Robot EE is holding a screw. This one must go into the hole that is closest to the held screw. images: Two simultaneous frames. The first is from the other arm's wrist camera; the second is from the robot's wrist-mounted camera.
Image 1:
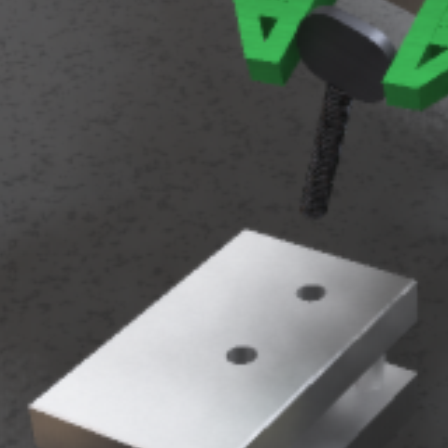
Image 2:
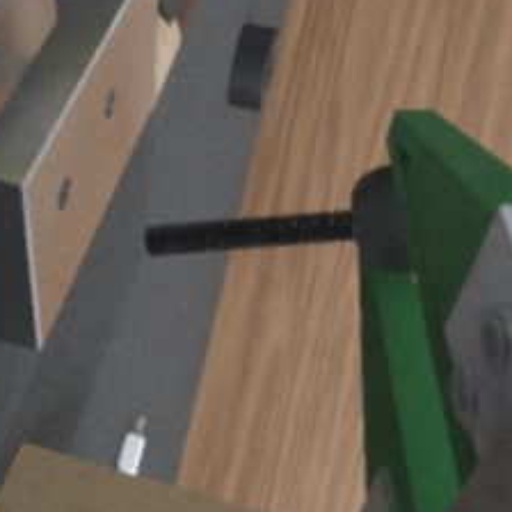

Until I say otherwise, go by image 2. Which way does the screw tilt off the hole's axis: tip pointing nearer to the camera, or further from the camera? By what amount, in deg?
further, 9°
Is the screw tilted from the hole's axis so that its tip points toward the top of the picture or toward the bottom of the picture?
down
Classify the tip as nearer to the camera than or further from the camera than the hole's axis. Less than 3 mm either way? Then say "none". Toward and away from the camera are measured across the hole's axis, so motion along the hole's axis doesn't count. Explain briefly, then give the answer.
Image 2: tip at (149, 240), hole at (64, 194)
Image 1: tip at (312, 210), hole at (311, 292)
Let g be the gap along the axis, d the offset away from image 2's camera, and s the offset downward in image 2
s ≈ 3.1 mm
In image 2 it looks 11.2 mm out along the axis: 0.96 g + 0.27 d = 11.2
In image 1 it looks 0.8 mm across the axis (right is positive): -0.99 d - 0.12 s = 0.8
Solving: g = 12.0 mm, d = -1.2 mm
So: none
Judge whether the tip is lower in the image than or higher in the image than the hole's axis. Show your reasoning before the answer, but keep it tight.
Tip at (149, 240), hole at (64, 194)
Gap along the axis ≈ 12.0 mm
Pushed straight in, it lands at (55, 218)
Its miss has a component of 25.4 px toward the bottom of the picture
Scale that way ≈ 8.12 px/mm
Offset = 25.4 / 8.12 = 3.1 mm
So: lower
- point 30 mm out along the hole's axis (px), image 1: (301, 108)
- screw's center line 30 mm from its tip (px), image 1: (349, 51)
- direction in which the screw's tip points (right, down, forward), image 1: [-0.16, 0.56, 0.81]
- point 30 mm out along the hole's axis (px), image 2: (302, 250)
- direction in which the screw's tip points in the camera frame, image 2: [-0.95, 0.10, 0.31]
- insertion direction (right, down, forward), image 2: [-0.96, -0.22, 0.19]
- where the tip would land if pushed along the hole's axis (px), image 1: (316, 280)
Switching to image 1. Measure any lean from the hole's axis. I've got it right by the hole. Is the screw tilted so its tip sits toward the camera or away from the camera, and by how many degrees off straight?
Tip away from the camera, 16°
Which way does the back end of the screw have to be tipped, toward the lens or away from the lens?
Away from the lens
